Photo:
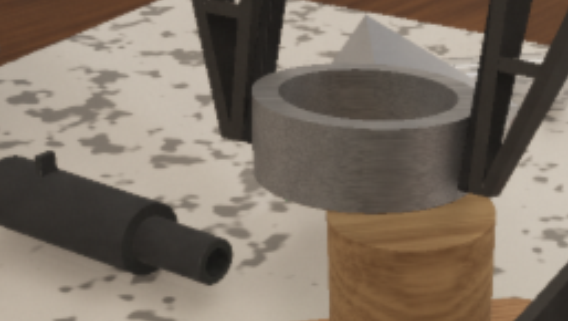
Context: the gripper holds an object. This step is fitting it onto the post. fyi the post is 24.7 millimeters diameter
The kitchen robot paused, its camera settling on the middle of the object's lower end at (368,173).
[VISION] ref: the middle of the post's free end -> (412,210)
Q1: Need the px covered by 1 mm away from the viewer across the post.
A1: 3.1

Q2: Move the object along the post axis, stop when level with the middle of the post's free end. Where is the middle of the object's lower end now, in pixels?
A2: (368,195)

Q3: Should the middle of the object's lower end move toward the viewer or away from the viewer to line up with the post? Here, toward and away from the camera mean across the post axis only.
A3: toward

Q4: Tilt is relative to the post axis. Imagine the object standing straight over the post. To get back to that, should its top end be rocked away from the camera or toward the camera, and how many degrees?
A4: Toward the camera, 5 degrees.

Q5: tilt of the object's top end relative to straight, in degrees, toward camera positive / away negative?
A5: -5°

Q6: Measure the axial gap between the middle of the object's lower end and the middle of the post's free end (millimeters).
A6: 4

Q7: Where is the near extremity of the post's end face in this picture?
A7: (414,251)

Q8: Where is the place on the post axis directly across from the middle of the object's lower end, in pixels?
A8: (412,187)

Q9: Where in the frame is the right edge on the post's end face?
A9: (495,210)

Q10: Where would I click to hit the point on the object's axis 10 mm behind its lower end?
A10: (369,108)
